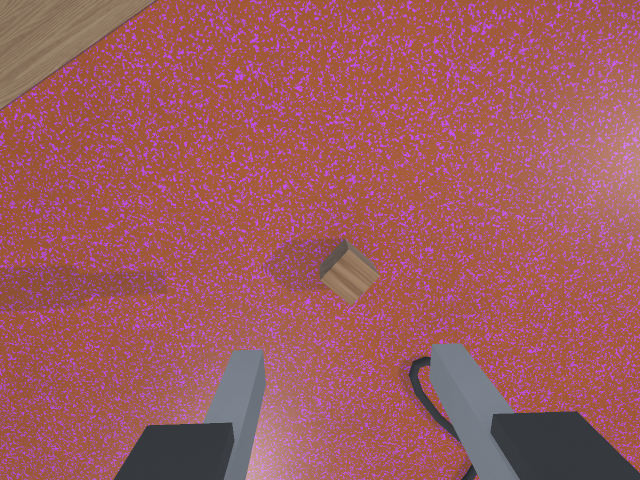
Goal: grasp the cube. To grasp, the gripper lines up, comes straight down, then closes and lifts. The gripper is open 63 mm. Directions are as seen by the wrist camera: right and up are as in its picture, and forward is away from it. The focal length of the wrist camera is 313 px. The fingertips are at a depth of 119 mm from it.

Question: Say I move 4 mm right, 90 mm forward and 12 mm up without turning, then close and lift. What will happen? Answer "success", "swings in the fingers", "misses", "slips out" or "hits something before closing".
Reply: slips out

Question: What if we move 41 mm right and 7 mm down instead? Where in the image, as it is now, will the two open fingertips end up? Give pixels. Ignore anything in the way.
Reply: [373, 384] and [538, 379]

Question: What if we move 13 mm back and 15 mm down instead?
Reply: [256, 428] and [443, 422]

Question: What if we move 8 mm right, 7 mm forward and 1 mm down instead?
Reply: [288, 361] and [443, 356]

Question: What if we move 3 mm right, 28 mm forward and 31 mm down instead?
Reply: [282, 408] and [416, 404]

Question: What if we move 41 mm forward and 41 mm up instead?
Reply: [278, 253] and [401, 250]

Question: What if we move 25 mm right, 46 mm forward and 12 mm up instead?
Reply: [327, 308] and [446, 304]

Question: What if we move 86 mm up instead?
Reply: [264, 140] and [430, 136]

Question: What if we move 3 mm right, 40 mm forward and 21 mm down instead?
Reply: [284, 375] and [408, 371]
